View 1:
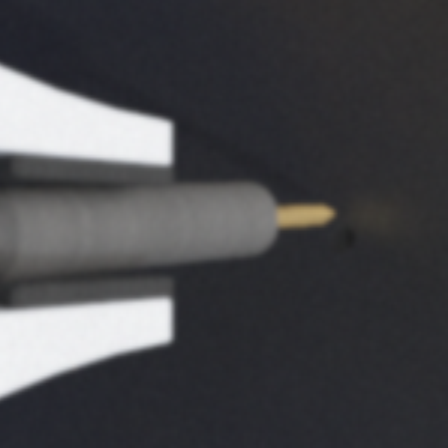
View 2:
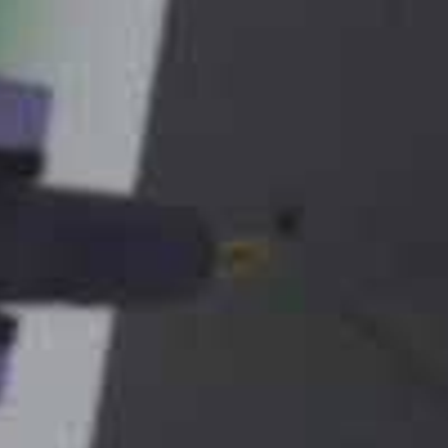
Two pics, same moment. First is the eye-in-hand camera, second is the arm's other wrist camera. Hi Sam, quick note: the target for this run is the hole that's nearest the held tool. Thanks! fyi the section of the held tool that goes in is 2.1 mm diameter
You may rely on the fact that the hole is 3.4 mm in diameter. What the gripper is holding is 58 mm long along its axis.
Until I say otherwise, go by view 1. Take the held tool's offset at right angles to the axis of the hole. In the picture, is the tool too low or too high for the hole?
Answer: It's too high in the picture.
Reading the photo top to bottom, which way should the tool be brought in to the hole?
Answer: Toward the bottom
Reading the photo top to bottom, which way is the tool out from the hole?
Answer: Toward the top
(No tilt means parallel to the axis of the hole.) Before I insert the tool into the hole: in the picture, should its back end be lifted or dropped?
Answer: Lifted
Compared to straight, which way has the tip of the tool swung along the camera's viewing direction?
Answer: Toward the camera
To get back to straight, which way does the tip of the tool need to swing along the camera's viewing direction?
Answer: Away from the camera
